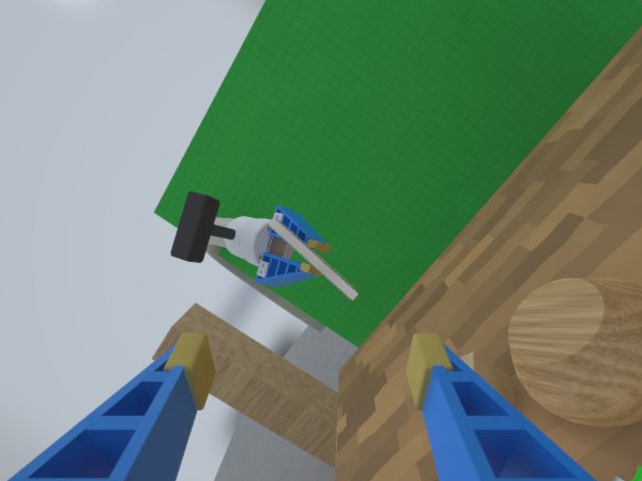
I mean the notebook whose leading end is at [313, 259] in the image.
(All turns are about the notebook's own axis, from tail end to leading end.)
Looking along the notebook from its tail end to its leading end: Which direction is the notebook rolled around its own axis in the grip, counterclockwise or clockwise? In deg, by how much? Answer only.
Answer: 26 degrees counterclockwise
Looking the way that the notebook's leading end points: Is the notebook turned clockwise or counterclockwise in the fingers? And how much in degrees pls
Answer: 26 degrees counterclockwise
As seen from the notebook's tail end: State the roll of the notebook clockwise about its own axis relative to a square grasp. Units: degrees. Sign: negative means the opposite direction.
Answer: -26
